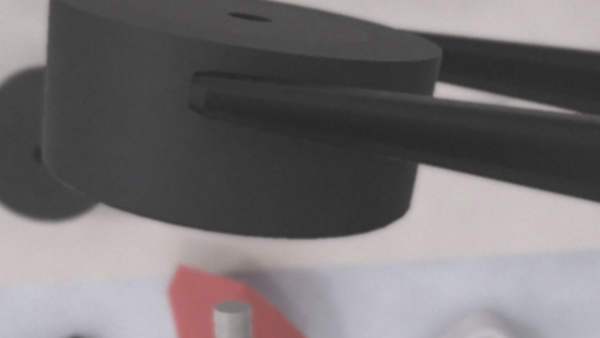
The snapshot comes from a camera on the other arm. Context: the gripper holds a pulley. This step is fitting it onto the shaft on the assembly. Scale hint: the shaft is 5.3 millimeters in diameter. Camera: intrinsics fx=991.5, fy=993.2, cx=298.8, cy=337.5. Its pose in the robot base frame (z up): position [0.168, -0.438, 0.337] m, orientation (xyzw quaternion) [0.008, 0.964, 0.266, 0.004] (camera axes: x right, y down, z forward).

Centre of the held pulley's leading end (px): (229, 176)
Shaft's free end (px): (232, 306)
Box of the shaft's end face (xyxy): [213, 300, 250, 313]
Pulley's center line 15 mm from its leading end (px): (243, 64)
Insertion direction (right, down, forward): [0.02, 0.93, 0.38]
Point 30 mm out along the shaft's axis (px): (222, 93)
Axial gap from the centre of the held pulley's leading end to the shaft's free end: 19 mm
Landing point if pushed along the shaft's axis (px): (235, 309)
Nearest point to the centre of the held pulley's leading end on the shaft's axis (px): (226, 174)
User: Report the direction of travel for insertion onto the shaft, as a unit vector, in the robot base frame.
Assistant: [0.00, 0.99, 0.15]
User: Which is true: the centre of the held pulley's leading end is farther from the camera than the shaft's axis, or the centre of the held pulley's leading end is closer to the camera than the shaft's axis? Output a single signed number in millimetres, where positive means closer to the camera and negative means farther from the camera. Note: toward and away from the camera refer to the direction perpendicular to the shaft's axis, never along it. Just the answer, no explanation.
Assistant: 1
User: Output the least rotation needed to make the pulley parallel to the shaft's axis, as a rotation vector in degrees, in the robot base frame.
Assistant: [2, -1, 10]
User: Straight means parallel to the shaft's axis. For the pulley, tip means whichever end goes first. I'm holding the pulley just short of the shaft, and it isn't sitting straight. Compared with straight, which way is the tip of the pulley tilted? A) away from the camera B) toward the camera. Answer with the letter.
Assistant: A
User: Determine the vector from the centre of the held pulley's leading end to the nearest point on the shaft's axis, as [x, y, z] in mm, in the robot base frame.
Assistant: [0.5, 0.2, -1.3]
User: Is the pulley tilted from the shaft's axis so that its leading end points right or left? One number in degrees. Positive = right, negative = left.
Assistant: -10
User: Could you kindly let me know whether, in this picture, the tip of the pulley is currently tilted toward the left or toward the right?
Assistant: The tip is tilted toward the left.
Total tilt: 10 degrees
